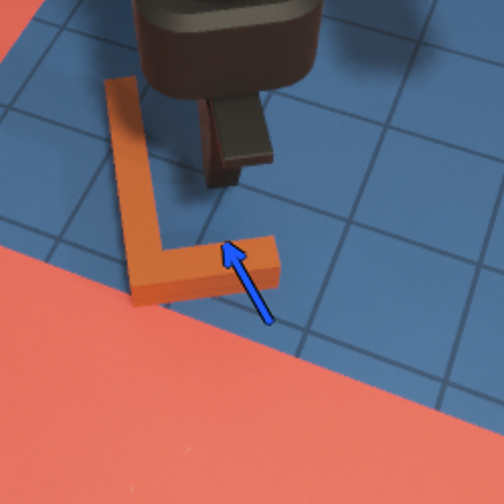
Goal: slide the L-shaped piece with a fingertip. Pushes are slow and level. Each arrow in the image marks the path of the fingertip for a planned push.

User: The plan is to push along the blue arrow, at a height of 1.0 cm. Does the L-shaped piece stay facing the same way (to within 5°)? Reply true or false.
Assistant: false

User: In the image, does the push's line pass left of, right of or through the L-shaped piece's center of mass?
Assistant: Right of it

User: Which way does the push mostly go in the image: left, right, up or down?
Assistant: up

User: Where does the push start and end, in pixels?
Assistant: From (269, 321) to (227, 246)
